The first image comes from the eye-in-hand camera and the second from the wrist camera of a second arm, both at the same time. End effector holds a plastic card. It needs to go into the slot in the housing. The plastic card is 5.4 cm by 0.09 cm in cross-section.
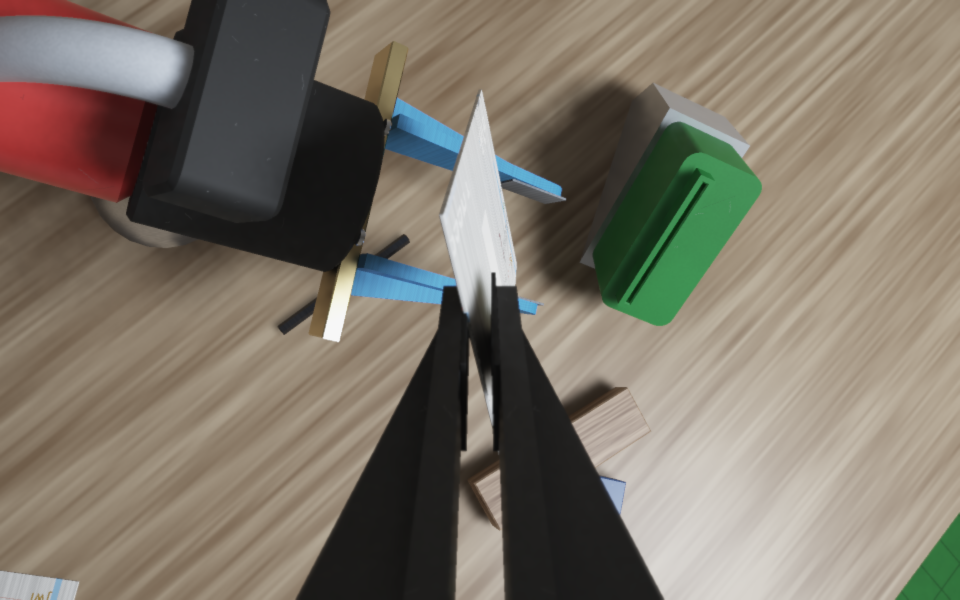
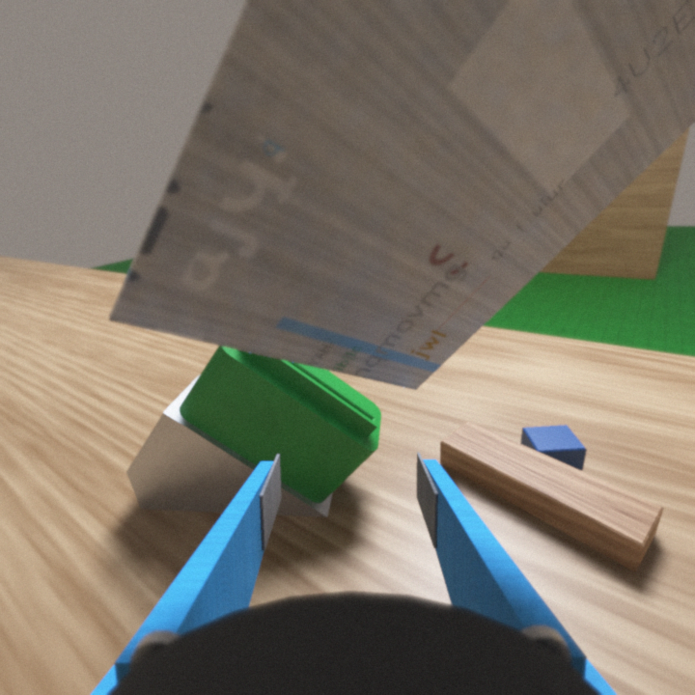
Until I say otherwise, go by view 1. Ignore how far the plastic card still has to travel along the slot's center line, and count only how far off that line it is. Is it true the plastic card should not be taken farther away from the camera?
No

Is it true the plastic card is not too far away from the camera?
Yes

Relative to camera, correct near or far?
Far

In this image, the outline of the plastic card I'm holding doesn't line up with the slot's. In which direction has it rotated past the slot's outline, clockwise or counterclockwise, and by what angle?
Counterclockwise, 35.4°.

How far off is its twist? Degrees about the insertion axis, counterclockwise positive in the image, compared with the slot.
+35.4

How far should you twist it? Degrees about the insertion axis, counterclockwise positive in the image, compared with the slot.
-35.4

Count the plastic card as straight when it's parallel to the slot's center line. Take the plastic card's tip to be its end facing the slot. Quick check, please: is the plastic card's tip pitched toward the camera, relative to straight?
No

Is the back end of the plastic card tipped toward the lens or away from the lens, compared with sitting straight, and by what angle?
Toward the lens, 1.7°

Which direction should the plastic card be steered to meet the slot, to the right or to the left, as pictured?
It should be steered to the right.

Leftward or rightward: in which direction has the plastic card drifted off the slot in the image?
Leftward

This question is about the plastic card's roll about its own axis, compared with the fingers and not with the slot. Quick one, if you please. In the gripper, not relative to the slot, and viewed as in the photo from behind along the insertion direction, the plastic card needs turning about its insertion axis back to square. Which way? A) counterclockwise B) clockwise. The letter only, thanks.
B

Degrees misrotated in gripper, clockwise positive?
-11.6°

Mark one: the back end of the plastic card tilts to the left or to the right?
left

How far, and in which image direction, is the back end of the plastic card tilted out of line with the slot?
2.1° to the left
